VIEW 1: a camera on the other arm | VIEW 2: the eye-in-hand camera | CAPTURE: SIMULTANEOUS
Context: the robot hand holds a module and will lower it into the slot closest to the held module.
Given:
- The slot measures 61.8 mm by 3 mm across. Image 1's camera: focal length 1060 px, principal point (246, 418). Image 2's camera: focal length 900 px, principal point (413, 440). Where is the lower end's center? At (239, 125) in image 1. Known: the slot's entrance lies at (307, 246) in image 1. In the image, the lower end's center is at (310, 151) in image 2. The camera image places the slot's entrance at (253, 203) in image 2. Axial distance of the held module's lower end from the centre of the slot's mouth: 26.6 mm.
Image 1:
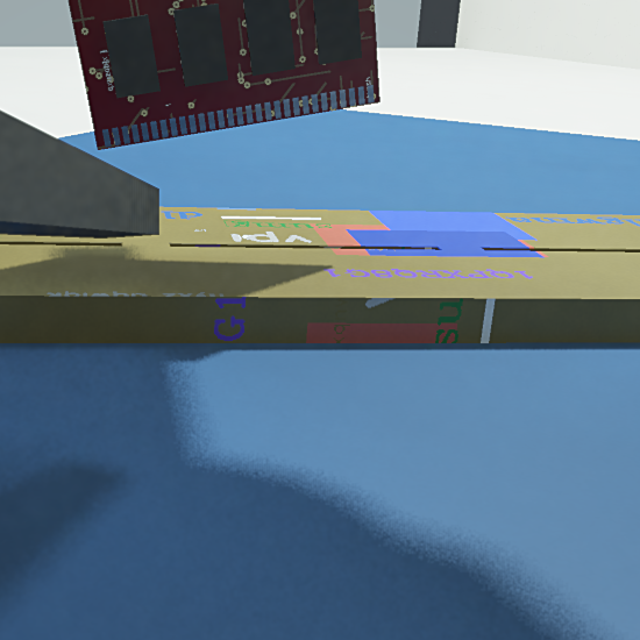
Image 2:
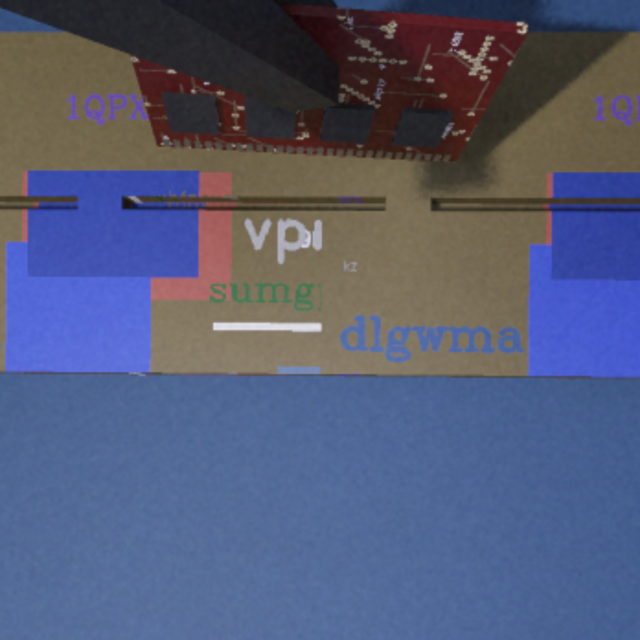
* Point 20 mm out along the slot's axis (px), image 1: (313, 156)
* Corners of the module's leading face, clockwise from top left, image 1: (101, 147), (374, 102), (376, 103), (102, 149)
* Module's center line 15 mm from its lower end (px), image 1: (230, 51)
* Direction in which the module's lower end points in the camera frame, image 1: [0.13, 0.86, 0.49]
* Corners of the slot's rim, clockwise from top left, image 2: (122, 196), (385, 197), (385, 210), (122, 209)
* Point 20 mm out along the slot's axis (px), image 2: (234, 179)
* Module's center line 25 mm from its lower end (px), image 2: (317, 96)
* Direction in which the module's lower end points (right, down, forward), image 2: [-0.16, 0.07, 0.98]
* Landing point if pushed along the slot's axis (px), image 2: (326, 186)
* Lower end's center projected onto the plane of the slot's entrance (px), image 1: (234, 250)

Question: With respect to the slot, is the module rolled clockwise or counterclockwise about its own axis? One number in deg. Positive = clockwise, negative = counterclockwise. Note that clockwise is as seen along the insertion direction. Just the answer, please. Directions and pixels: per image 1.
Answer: -0.7

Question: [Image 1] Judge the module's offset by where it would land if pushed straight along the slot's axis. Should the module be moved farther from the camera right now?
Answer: Yes

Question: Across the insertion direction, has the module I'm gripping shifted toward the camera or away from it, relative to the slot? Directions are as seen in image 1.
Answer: It has shifted toward the camera.

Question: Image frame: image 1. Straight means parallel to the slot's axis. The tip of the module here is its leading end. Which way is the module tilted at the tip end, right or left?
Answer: Right

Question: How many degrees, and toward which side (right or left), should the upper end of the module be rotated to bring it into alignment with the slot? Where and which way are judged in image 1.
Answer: 9.7° to the right

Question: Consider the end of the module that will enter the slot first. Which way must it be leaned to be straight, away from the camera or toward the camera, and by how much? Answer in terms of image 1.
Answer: Toward the camera, 7.1°

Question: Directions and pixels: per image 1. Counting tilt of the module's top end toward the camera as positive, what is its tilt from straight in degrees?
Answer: 7.1°
